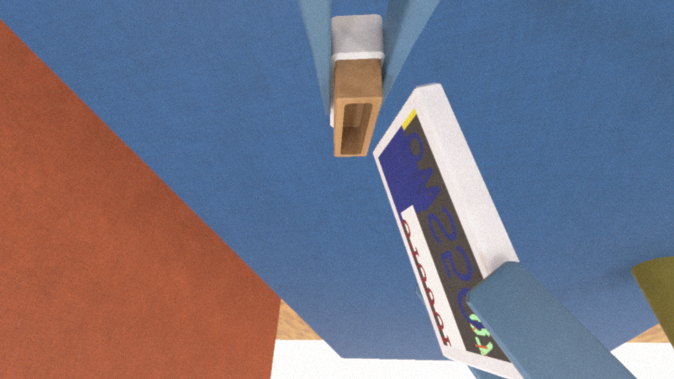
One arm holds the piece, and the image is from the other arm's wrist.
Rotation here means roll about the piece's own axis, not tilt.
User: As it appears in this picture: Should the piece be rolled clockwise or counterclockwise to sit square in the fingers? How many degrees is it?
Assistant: 10° counterclockwise
